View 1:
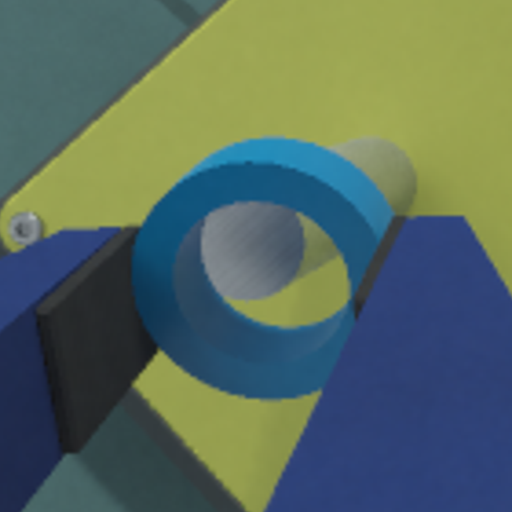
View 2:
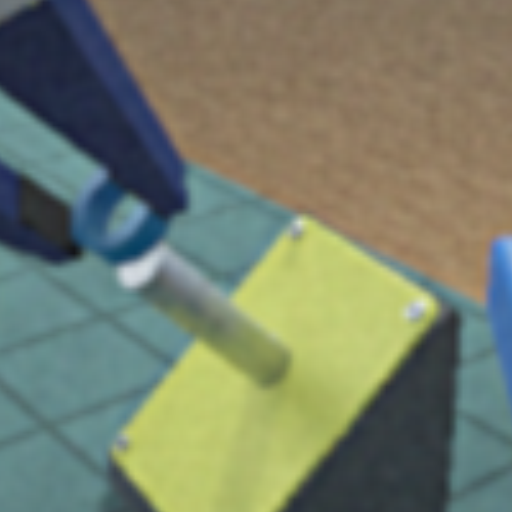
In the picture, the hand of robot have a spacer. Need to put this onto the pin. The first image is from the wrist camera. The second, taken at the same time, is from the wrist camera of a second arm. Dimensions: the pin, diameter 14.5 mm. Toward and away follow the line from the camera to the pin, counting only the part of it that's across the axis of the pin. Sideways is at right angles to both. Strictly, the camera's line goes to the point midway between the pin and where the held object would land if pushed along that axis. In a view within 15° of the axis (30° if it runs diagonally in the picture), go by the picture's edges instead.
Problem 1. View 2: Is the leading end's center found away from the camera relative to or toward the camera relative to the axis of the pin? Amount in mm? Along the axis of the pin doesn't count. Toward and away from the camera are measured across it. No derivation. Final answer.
Toward, 5 mm
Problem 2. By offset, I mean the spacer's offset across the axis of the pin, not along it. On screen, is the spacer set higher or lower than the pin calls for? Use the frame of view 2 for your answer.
higher
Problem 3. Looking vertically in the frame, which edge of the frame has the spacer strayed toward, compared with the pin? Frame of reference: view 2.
The top edge
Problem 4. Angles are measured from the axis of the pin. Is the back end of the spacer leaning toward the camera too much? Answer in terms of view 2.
Yes
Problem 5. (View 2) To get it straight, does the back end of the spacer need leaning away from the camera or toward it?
Away from the camera
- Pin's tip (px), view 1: (243, 239)
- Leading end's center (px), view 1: (283, 252)
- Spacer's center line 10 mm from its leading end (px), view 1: (261, 284)
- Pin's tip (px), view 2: (140, 262)
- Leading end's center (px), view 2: (134, 221)
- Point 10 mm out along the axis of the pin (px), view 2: (115, 242)
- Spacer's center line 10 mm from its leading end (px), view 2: (111, 203)
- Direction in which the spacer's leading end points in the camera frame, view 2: [0.49, 0.39, 0.78]
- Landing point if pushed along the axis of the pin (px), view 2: (167, 247)
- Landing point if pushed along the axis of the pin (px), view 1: (319, 233)
